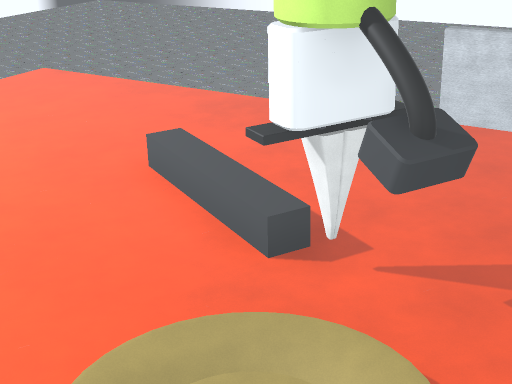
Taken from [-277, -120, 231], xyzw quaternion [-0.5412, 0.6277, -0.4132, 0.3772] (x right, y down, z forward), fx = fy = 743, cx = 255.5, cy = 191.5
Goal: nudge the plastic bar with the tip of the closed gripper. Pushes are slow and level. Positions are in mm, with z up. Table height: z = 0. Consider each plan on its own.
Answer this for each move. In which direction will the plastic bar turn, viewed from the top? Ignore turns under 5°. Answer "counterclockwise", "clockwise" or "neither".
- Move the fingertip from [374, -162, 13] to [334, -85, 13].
counterclockwise
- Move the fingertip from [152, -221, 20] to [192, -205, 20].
neither
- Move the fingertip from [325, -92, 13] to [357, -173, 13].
clockwise
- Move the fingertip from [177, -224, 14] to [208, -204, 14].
neither
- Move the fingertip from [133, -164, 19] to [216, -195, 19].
counterclockwise
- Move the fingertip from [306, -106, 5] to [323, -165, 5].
clockwise
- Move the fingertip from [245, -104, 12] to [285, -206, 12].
counterclockwise
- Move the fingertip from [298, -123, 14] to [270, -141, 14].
neither
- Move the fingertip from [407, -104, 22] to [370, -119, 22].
neither
